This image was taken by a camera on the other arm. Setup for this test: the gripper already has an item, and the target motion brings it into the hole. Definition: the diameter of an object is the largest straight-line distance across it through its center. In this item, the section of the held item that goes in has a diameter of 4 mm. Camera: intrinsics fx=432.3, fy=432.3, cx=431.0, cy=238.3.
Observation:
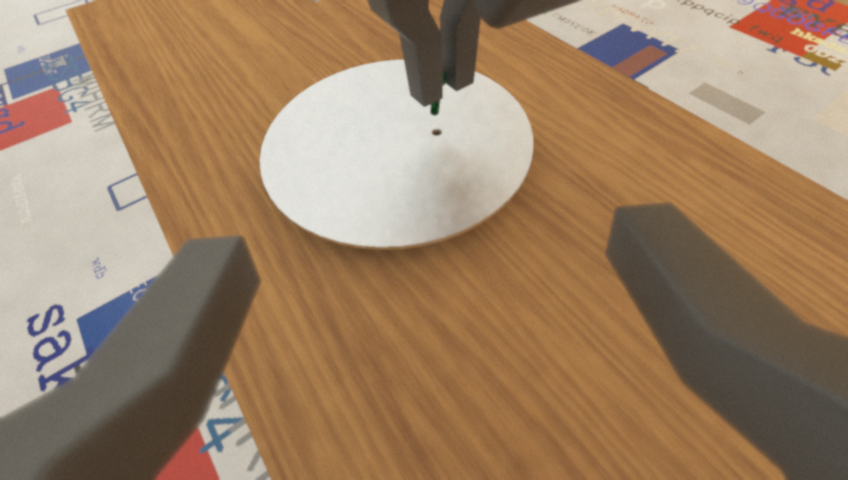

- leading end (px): (434, 112)
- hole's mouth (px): (436, 132)
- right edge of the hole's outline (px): (441, 131)
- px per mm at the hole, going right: 2.3
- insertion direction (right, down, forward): [0.04, 0.59, 0.81]
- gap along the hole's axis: 9.5 mm
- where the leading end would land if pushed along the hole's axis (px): (435, 130)

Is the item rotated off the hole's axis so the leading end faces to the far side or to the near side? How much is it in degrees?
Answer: Can't tell exactly from this view: probably between 18° to the near side and 10° to the far side. A closer look or another angle would help.

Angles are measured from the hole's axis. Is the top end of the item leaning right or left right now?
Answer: Right

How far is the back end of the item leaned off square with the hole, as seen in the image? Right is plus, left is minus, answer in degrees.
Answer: 7°
